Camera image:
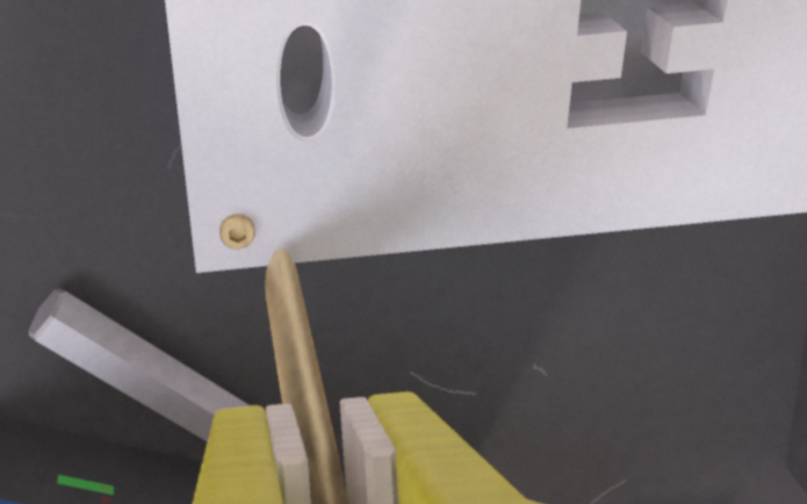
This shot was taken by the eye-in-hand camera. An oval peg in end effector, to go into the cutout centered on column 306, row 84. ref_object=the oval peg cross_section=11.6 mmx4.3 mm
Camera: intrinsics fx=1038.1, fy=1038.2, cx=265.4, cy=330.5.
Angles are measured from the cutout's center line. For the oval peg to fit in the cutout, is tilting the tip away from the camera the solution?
No
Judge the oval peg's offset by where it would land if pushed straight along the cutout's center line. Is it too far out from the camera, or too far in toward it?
Too far out from the camera, 25.3 mm.
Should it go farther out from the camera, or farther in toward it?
Farther in toward the camera, 25.3 mm.
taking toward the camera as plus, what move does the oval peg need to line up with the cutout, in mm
+25.3 mm
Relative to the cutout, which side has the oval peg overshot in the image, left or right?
Left
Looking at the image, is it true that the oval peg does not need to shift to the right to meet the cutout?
No
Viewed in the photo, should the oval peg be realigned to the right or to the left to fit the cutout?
Right
